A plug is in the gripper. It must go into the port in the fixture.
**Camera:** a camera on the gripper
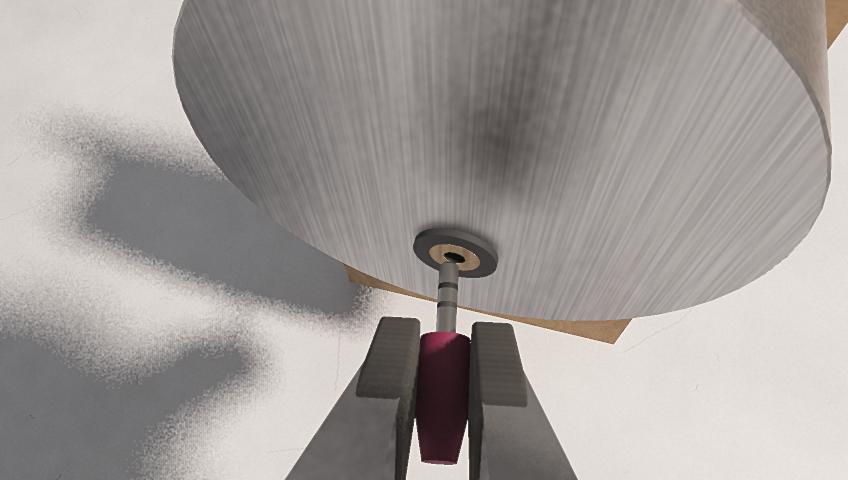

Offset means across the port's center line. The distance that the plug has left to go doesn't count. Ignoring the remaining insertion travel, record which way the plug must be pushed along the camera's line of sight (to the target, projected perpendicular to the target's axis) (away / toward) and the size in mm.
Away, 1 mm
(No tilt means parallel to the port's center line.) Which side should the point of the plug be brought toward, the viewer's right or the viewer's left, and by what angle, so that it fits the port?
The viewer's right, 12°
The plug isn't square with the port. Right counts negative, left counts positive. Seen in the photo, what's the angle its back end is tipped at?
-12°
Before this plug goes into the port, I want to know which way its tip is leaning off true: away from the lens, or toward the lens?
Toward the lens
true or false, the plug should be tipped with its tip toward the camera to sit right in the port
false
